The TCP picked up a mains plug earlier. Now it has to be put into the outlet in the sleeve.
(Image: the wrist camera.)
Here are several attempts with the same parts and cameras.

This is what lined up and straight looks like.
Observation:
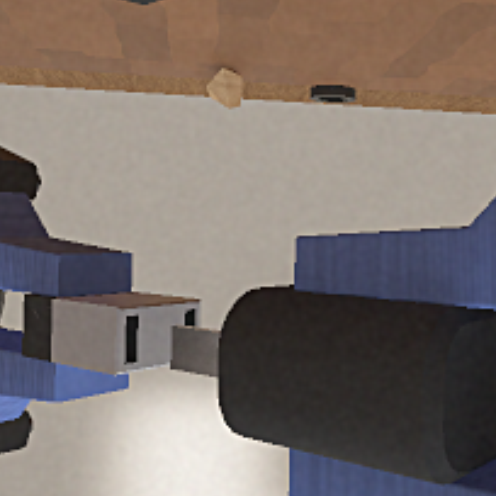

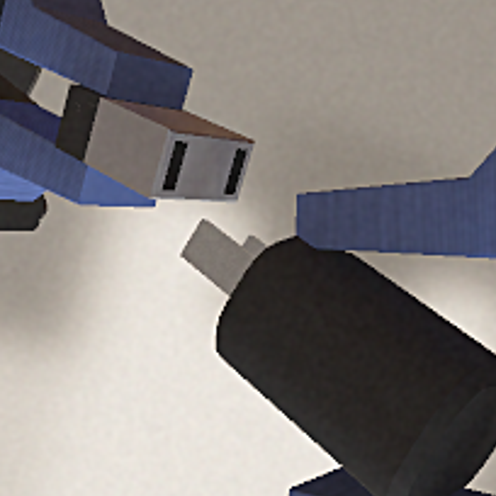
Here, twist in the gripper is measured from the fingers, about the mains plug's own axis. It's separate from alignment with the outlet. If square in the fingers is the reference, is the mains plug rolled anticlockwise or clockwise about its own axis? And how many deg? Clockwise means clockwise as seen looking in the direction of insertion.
12 degrees clockwise
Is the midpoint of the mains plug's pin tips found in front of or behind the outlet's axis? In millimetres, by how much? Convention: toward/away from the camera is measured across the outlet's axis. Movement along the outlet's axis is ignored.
6.8 mm behind
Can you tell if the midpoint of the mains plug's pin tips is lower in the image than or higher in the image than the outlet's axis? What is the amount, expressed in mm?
9.1 mm lower
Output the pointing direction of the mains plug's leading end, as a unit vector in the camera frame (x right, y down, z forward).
[-0.70, -0.48, 0.52]

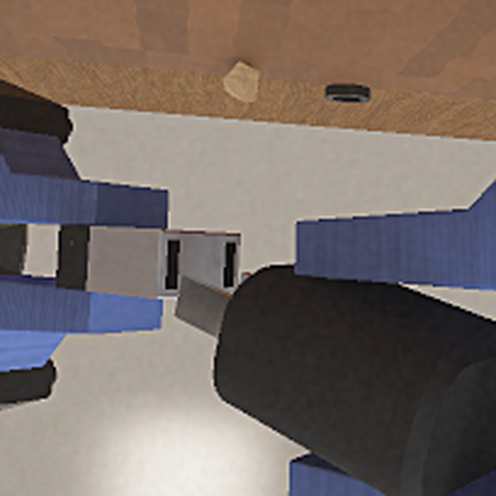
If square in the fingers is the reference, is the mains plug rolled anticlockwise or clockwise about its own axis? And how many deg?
0 degrees
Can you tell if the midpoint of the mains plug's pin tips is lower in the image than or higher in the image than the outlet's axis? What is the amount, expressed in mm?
4.1 mm lower
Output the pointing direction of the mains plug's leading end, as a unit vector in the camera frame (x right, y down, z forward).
[-0.75, -0.25, 0.61]

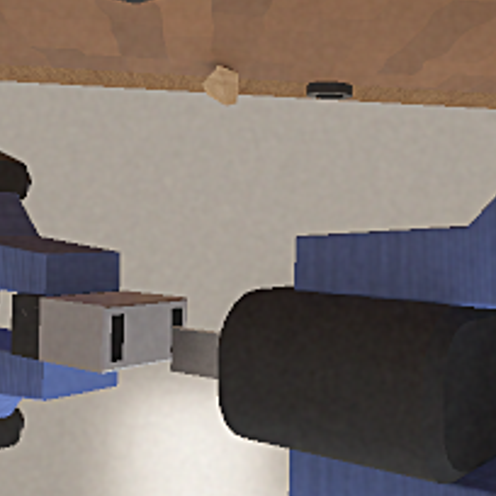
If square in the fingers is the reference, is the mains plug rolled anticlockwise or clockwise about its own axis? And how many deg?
0 degrees
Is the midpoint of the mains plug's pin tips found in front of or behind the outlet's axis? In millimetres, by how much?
0.4 mm behind
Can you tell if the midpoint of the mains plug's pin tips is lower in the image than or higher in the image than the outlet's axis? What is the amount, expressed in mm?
0.2 mm lower
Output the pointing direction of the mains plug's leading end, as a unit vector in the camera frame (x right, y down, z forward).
[-0.80, 0.00, 0.60]

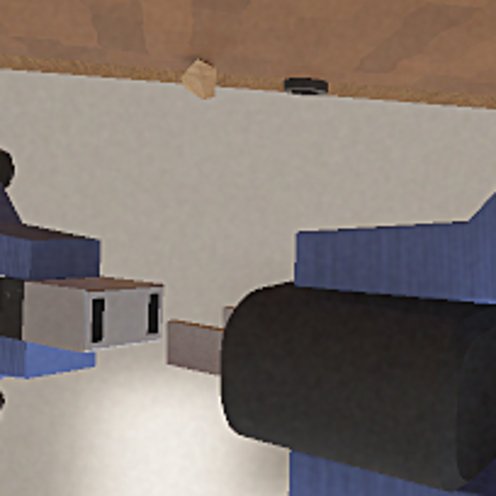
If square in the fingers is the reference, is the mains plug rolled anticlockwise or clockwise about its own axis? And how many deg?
4 degrees anticlockwise
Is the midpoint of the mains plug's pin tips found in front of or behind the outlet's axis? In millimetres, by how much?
5.0 mm in front
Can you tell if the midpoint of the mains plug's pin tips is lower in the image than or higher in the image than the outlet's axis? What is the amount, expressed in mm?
0.8 mm lower
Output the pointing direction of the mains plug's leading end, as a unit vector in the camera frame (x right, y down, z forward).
[-0.84, -0.06, 0.55]

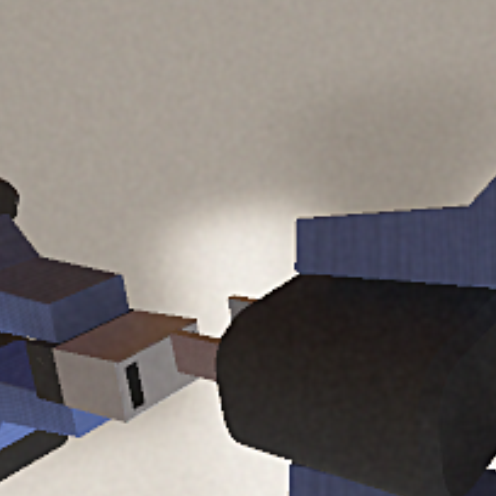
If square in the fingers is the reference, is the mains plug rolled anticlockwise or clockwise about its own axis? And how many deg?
20 degrees anticlockwise
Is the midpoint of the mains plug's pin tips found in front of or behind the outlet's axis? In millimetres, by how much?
3.3 mm in front
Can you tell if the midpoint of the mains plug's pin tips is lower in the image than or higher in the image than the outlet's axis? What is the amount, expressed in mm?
6.8 mm higher
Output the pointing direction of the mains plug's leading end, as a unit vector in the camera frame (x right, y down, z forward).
[-0.79, -0.06, 0.61]

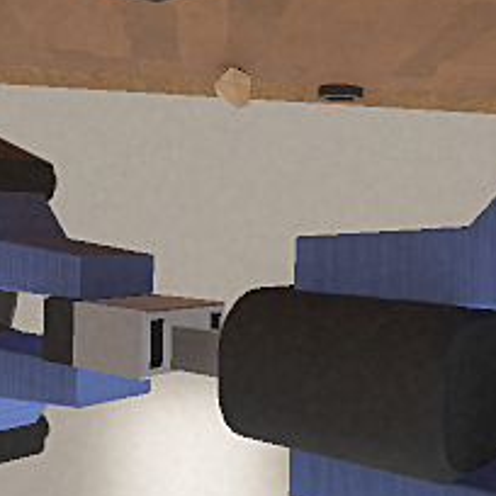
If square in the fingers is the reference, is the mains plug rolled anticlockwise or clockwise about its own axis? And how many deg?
0 degrees
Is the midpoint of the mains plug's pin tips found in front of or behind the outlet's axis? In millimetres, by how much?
0.0 mm
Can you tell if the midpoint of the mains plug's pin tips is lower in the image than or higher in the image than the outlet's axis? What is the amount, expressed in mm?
0.0 mm
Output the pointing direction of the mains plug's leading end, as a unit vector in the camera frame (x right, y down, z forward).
[-0.80, -0.01, 0.60]

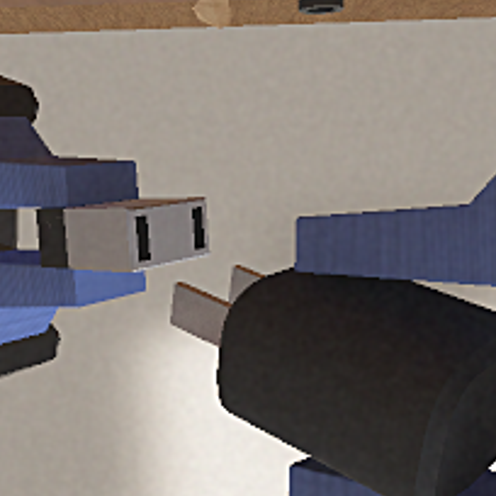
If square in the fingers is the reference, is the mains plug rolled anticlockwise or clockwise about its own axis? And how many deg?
9 degrees anticlockwise
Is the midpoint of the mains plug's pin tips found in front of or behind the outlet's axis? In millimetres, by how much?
4.5 mm in front
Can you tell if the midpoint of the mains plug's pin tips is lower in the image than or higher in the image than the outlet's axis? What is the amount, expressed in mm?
9.1 mm lower
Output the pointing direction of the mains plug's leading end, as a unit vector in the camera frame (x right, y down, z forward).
[-0.79, -0.26, 0.55]
